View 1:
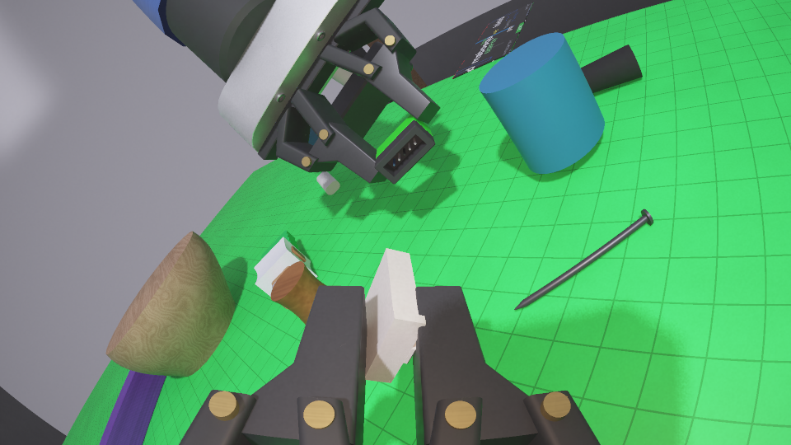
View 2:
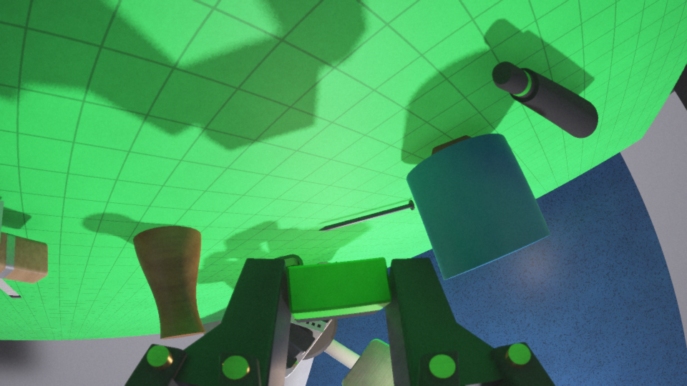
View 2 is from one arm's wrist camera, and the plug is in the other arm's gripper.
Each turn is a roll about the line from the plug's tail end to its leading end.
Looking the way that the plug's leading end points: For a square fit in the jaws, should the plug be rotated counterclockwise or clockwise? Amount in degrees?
19° counterclockwise
